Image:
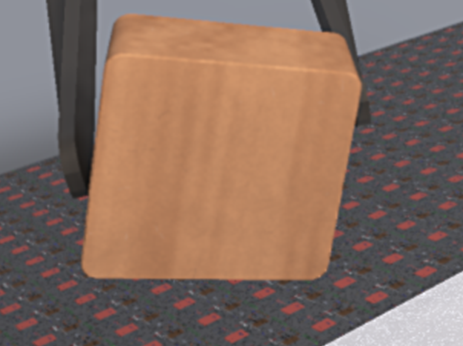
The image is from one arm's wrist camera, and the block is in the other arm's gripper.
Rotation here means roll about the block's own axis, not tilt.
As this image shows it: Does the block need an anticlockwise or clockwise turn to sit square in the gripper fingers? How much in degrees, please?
Anticlockwise, 19°
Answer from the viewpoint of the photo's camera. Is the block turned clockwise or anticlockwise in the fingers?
Clockwise
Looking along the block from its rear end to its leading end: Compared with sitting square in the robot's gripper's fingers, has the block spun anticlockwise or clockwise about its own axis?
Anticlockwise
